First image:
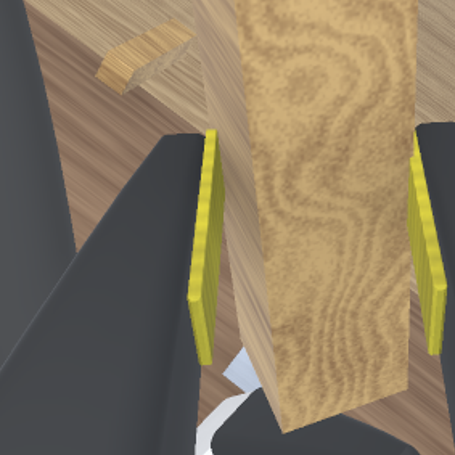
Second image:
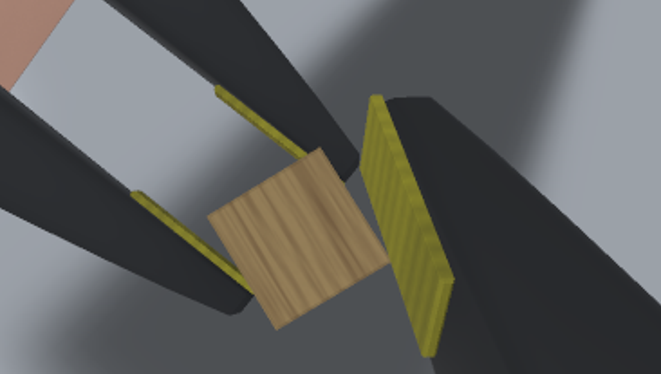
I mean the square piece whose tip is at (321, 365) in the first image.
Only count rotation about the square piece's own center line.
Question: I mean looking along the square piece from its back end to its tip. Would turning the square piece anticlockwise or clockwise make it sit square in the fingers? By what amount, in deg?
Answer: clockwise, 20.0 degrees

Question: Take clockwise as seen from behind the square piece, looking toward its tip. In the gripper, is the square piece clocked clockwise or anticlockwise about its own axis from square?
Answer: anticlockwise

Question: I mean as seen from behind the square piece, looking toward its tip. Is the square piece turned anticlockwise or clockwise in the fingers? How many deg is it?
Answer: anticlockwise, 20.0 degrees

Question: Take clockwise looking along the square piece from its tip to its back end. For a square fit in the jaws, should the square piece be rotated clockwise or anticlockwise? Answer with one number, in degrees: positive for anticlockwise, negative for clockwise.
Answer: +20.0
